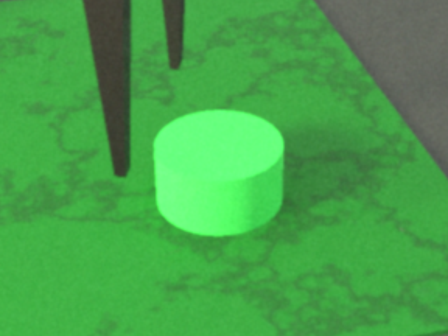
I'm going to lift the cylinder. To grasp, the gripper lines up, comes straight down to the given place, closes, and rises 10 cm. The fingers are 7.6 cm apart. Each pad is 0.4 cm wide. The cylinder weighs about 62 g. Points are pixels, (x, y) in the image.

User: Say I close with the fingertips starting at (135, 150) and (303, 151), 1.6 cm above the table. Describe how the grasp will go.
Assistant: It's held firmly, and lifts cleanly.
